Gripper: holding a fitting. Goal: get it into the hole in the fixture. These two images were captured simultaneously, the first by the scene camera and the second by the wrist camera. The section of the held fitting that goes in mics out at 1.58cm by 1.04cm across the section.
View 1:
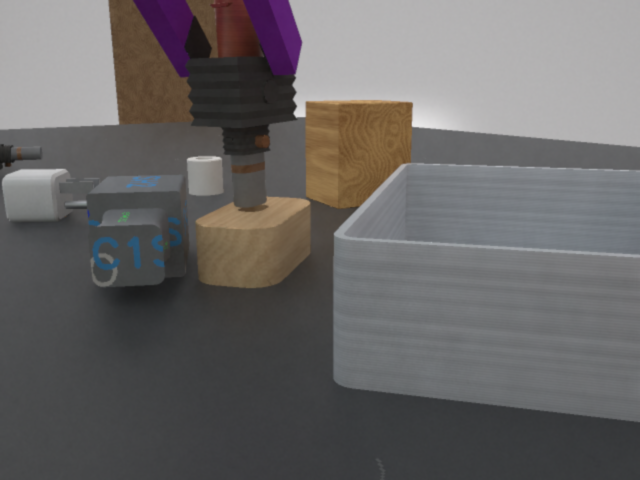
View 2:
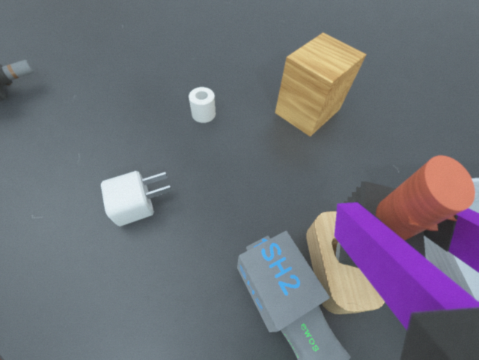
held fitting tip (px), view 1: (250, 203)
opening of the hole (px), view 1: (253, 207)
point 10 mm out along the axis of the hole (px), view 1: (252, 184)
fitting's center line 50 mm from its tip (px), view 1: (242, 81)
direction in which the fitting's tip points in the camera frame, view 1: [0.03, 0.96, 0.29]
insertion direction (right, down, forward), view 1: [0.00, 0.96, 0.27]
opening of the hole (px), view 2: (341, 248)
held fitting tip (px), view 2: (344, 252)
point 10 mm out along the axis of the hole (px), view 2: (347, 244)
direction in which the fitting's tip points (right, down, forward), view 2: [-0.01, 0.49, 0.87]
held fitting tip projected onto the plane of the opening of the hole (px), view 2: (342, 253)
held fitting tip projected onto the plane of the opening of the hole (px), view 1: (250, 209)
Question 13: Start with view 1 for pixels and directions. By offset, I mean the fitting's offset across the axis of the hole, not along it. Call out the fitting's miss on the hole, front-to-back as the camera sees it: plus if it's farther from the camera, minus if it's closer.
-3.0 mm
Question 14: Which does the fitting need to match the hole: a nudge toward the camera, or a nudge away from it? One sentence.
It needs a nudge away from the camera.
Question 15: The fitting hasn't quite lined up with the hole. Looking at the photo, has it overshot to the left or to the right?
It has overshot to the left.
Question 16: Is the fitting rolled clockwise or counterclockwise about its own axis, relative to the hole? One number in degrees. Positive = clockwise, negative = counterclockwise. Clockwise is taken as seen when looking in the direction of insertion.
20
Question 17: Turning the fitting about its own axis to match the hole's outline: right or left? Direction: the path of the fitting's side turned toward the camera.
right
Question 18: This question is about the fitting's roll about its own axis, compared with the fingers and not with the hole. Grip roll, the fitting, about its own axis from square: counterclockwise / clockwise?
clockwise
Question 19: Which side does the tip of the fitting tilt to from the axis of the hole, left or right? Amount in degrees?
right, 2 degrees
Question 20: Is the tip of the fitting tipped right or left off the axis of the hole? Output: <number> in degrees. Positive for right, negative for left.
2
